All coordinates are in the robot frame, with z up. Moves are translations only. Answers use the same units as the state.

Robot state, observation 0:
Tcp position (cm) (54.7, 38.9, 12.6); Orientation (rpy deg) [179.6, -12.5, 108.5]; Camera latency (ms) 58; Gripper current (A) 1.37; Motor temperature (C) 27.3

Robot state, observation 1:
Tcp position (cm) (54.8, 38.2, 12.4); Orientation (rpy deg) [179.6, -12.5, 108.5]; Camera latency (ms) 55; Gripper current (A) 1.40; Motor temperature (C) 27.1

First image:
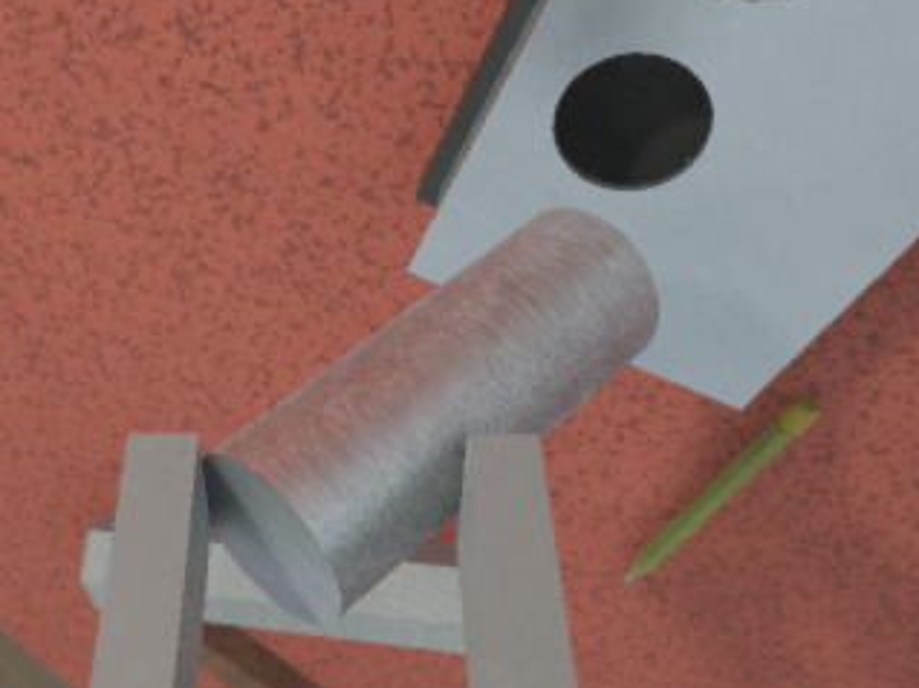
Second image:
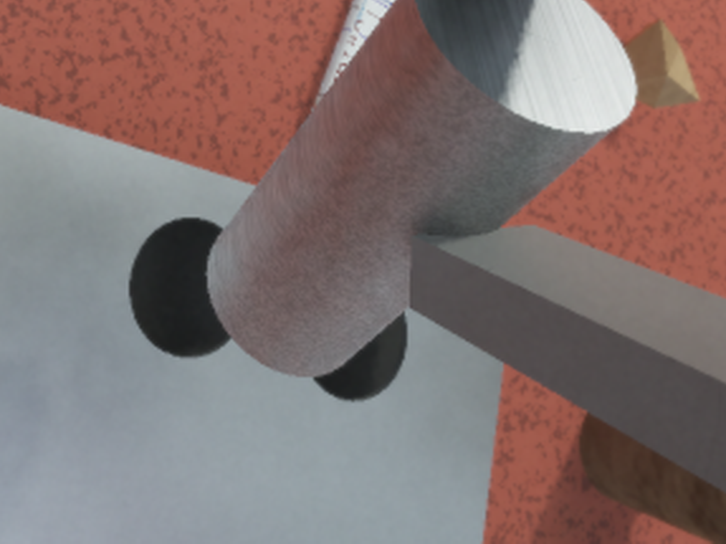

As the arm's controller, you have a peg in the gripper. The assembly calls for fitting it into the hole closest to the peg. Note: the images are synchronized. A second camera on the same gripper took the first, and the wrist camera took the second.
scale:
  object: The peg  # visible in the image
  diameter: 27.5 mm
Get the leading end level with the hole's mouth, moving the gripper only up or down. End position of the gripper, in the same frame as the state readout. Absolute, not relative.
(54.8, 38.2, 8.2)
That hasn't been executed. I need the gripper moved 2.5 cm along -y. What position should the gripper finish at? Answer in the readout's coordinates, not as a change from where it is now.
(54.8, 35.7, 12.4)
